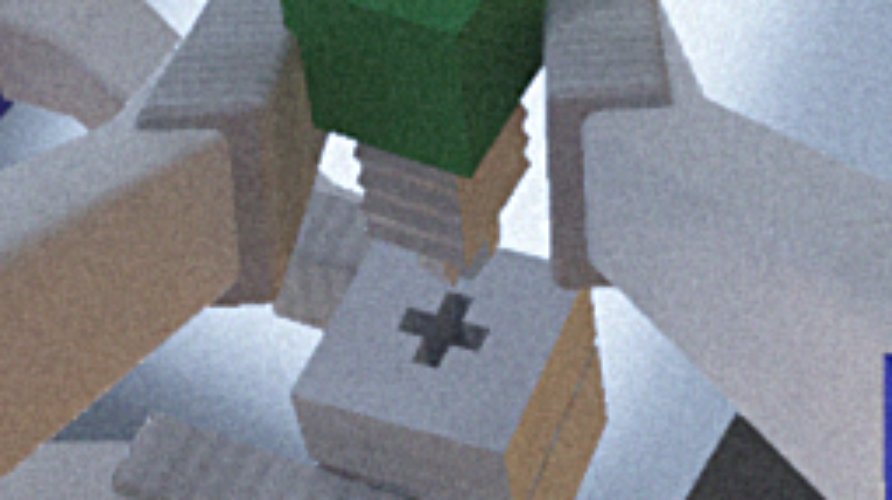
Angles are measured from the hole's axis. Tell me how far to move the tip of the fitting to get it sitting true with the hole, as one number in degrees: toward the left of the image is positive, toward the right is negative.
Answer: -3°

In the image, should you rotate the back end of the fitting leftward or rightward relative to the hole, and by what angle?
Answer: Leftward, 3°

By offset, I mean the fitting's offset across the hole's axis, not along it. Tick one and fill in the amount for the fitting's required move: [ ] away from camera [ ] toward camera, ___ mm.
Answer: Away from camera, 5 mm

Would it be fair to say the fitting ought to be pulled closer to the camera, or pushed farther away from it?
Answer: pushed

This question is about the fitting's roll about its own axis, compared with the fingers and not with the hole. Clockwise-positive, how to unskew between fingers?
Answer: -26°

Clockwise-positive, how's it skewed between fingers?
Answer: +26°

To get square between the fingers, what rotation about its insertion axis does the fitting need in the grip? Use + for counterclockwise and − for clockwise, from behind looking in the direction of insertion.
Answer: 26°

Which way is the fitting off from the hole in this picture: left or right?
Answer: right
